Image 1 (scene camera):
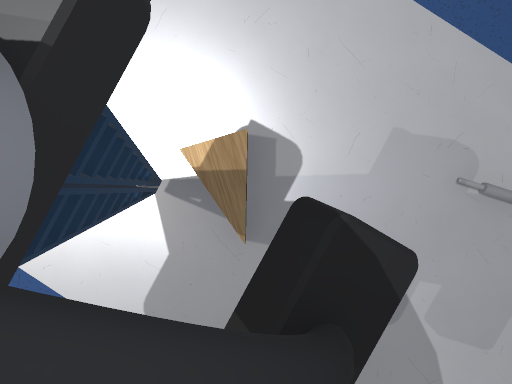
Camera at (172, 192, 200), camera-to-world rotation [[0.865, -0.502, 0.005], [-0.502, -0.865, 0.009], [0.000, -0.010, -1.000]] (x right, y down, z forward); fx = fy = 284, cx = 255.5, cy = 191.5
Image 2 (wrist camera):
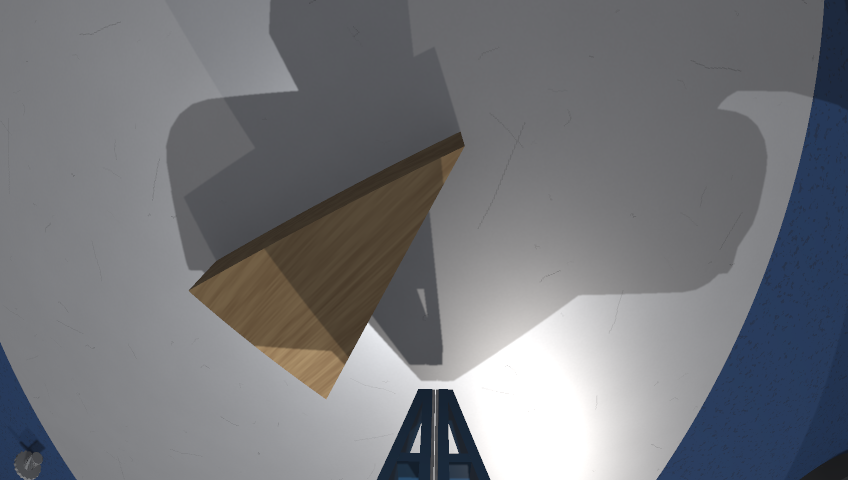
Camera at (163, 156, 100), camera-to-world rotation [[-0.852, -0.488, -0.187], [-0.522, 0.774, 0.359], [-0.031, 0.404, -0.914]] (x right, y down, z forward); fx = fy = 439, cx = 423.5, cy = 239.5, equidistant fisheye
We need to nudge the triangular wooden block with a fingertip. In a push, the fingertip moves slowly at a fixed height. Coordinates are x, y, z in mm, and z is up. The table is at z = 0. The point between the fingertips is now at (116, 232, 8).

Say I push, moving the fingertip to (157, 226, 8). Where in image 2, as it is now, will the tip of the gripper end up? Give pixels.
(312, 315)

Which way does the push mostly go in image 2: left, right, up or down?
left

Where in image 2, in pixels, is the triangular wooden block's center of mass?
(319, 277)

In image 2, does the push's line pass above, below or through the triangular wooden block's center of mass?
Below it

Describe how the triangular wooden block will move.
It slides, and turns clockwise by about 25° (seen from above).

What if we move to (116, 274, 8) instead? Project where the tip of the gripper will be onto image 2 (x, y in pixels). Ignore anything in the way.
(370, 466)

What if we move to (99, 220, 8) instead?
(508, 393)
